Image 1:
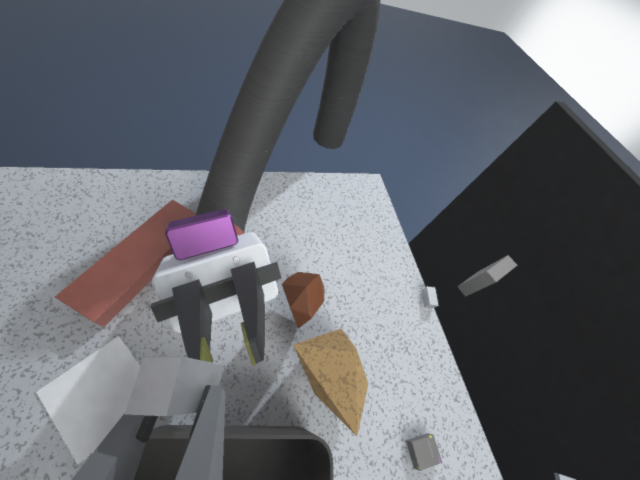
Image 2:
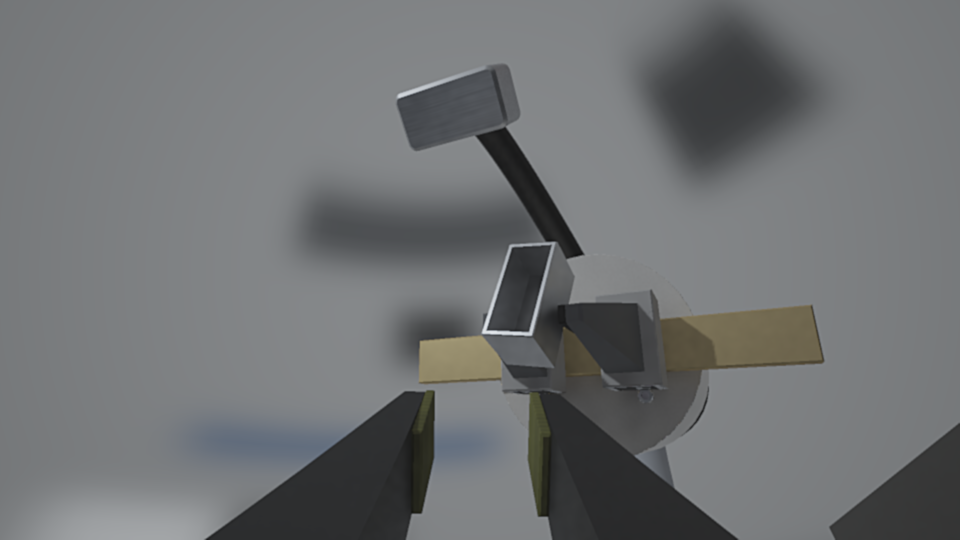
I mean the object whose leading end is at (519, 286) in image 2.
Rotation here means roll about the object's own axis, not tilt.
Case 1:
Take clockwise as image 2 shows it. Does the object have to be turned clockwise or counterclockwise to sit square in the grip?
Counterclockwise
